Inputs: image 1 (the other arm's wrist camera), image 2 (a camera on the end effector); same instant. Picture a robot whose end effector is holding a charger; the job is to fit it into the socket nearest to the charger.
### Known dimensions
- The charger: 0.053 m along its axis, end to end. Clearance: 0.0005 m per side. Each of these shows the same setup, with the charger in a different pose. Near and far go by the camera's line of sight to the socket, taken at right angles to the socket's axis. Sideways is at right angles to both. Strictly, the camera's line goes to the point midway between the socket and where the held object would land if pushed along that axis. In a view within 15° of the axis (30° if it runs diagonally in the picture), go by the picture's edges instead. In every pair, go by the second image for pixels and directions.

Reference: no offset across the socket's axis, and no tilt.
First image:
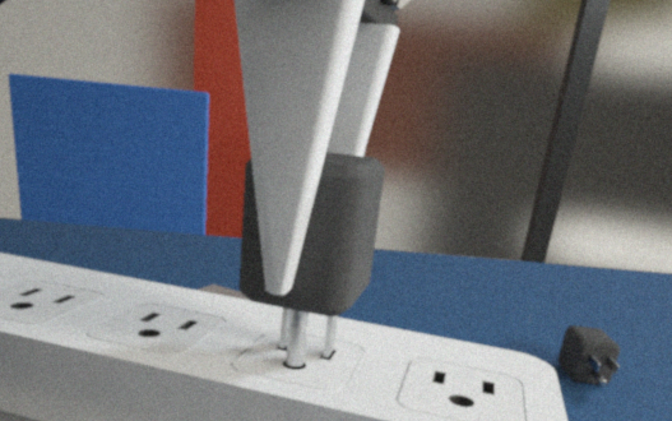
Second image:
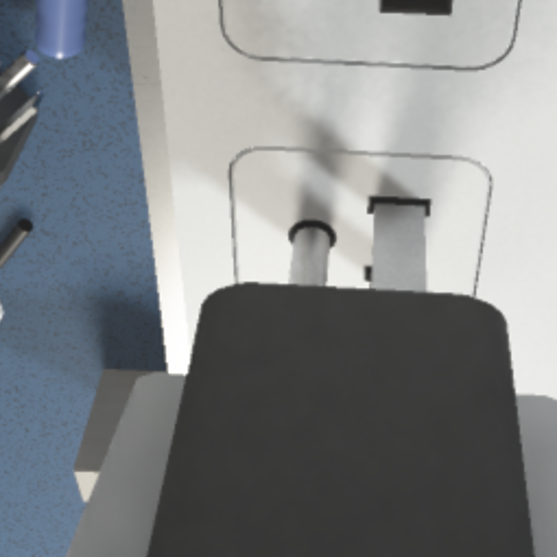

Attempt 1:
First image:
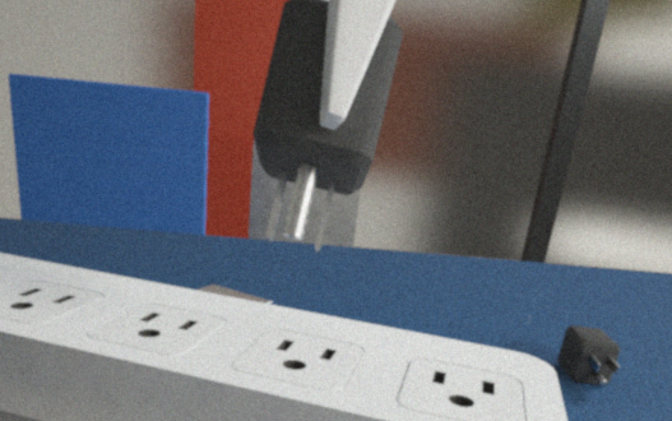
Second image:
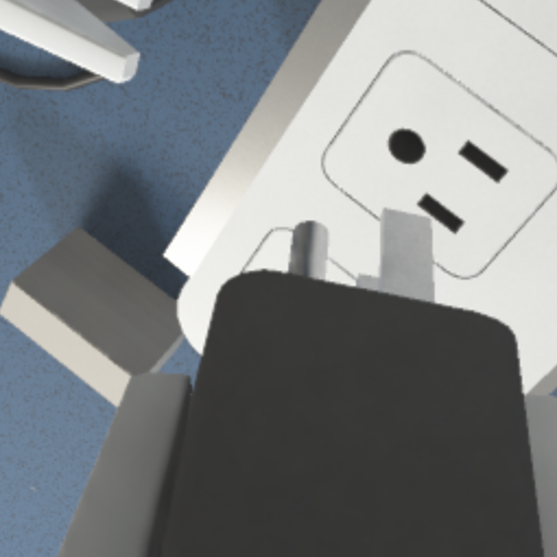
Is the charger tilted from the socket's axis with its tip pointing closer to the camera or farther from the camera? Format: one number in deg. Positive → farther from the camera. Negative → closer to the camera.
-3.5
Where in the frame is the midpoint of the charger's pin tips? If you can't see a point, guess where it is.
(354, 240)
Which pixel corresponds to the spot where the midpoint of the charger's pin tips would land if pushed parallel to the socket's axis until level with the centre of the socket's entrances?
(427, 136)
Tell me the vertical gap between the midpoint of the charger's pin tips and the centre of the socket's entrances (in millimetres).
32.0 mm

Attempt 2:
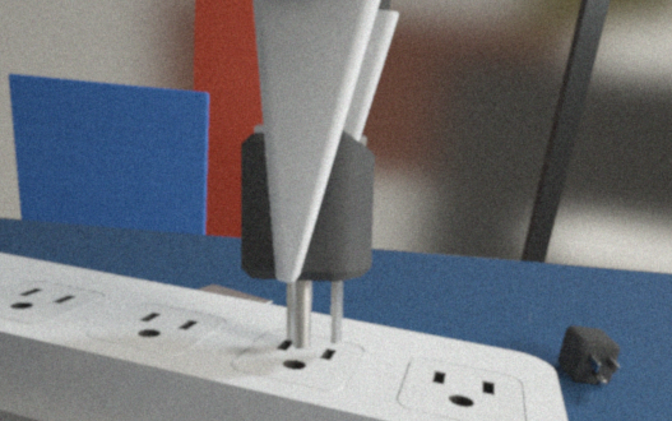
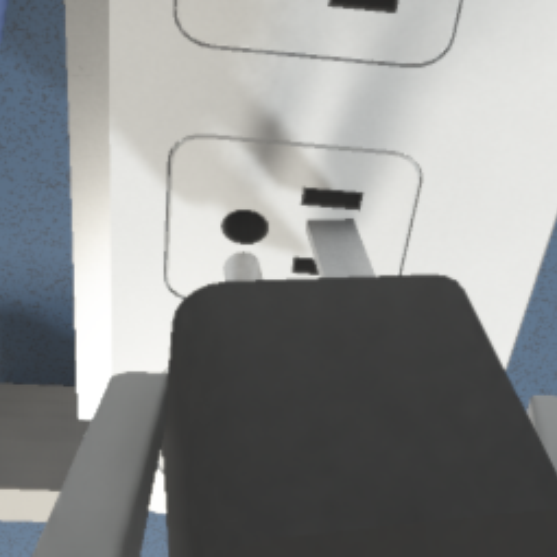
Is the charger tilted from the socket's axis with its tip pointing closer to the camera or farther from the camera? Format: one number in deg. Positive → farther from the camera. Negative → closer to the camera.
+7.3
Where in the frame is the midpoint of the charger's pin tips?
(285, 262)
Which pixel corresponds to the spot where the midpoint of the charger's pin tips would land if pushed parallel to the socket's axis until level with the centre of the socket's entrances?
(286, 240)
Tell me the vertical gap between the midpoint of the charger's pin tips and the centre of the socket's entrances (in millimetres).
4.2 mm

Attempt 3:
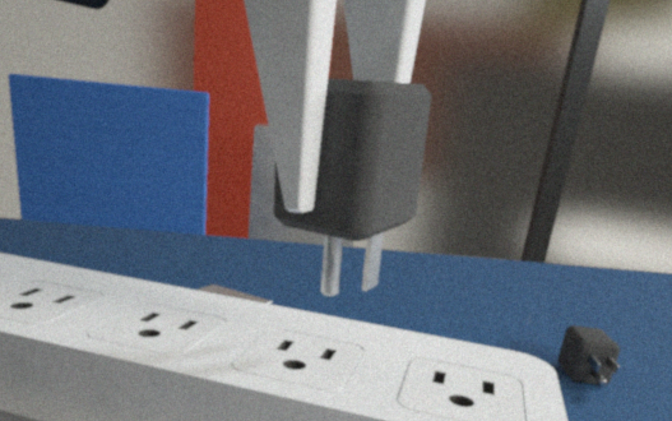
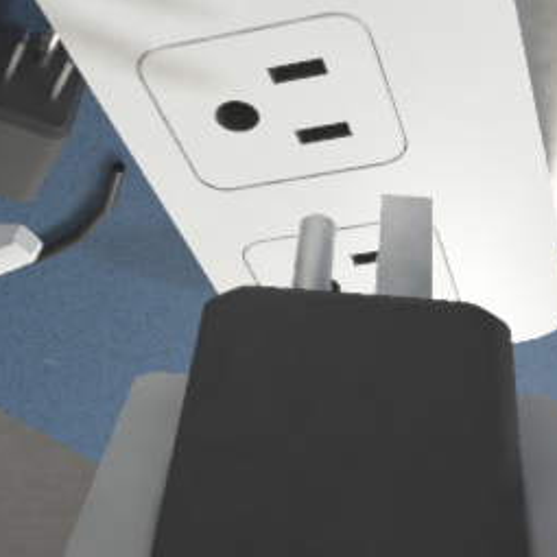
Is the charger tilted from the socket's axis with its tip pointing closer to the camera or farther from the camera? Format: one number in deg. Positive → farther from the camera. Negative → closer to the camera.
+0.4
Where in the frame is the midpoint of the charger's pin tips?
(363, 226)
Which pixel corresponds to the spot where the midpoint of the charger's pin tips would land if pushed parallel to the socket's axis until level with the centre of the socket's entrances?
(363, 126)
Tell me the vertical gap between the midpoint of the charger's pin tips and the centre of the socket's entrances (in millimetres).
17.9 mm
